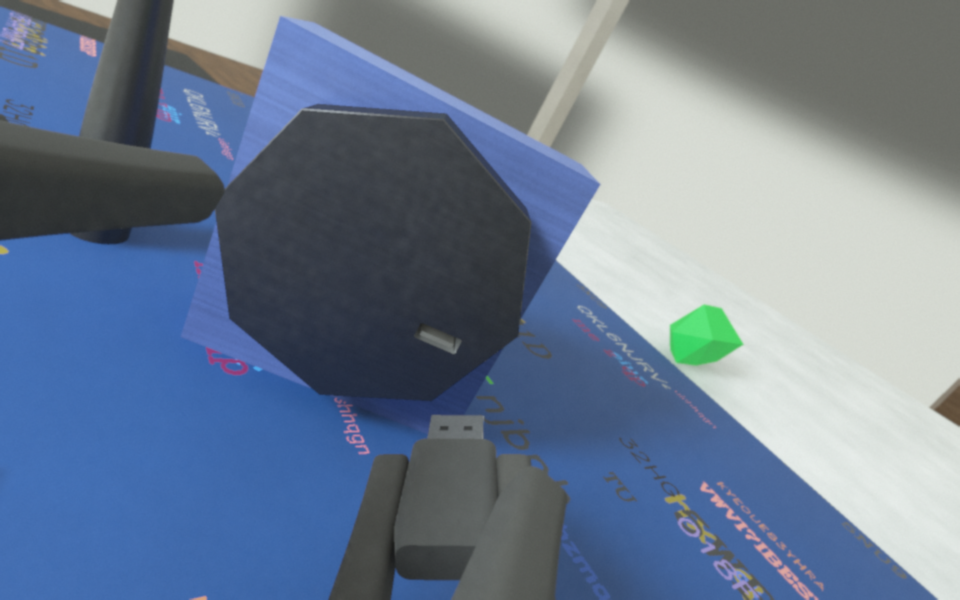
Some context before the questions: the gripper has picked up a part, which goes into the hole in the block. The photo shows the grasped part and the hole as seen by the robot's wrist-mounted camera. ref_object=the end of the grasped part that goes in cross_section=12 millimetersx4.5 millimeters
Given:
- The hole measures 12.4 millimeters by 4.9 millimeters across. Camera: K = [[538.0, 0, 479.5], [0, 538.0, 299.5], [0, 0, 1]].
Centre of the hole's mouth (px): (437, 338)
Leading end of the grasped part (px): (457, 423)
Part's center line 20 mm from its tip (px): (452, 477)
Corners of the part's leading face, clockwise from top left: (431, 414), (483, 415), (483, 431), (432, 431)
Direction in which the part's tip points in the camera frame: [0.01, -0.32, 0.95]
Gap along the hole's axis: 28.7 mm
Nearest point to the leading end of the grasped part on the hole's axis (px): (429, 398)
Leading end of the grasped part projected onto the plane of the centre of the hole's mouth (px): (460, 359)
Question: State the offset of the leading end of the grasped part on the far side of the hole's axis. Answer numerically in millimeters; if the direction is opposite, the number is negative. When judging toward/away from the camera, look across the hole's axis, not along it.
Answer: 6.1
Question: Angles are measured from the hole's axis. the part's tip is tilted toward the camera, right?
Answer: no
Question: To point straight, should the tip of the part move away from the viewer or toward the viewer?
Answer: toward
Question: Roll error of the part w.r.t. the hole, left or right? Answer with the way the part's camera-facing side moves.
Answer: Left
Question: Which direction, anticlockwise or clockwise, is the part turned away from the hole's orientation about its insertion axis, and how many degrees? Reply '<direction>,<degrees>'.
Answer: anticlockwise,27
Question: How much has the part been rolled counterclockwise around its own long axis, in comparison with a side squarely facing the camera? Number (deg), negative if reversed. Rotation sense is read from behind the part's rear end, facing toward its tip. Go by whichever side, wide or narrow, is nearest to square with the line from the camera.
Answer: 6
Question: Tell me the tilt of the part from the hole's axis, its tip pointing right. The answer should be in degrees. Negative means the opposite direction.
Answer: 2
